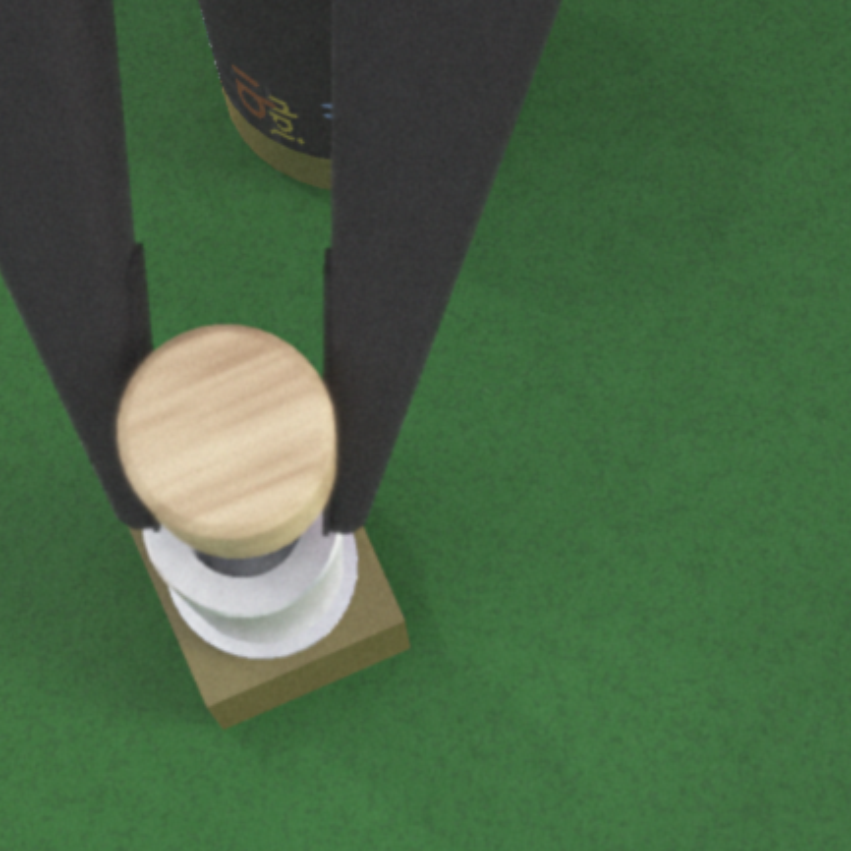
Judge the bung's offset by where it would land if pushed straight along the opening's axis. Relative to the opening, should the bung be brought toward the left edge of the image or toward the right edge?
It should be brought toward the left edge.

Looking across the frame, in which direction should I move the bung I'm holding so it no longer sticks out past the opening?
To the left.

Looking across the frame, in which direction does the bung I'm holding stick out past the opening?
To the right.
